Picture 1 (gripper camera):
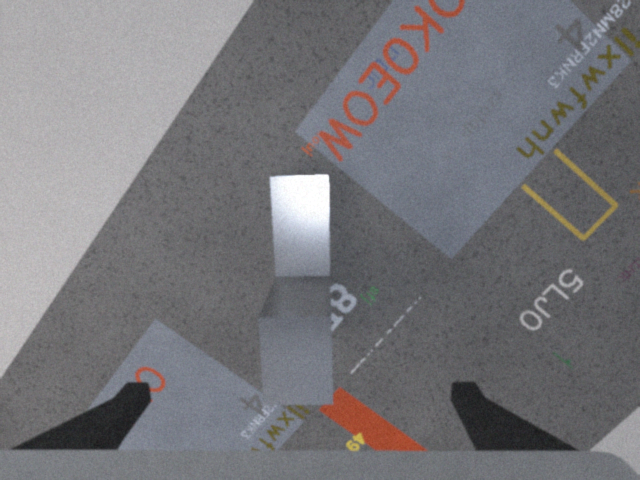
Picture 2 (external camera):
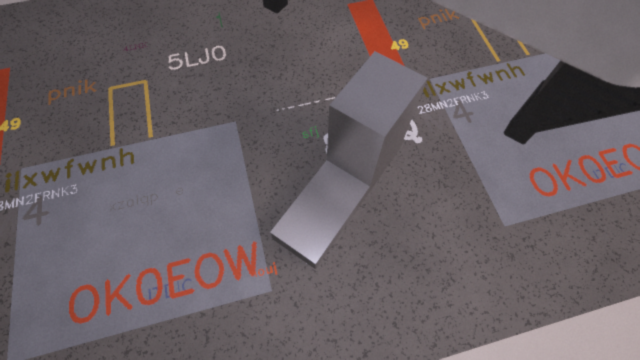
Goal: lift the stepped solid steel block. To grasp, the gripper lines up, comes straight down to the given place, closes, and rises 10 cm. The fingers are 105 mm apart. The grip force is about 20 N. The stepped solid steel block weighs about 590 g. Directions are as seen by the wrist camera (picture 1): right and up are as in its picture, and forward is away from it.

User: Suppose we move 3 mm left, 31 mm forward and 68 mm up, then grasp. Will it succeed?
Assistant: No

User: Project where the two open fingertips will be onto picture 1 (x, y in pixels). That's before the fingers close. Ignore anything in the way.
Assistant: (176, 207) and (417, 204)

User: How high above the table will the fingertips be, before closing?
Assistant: 27 mm
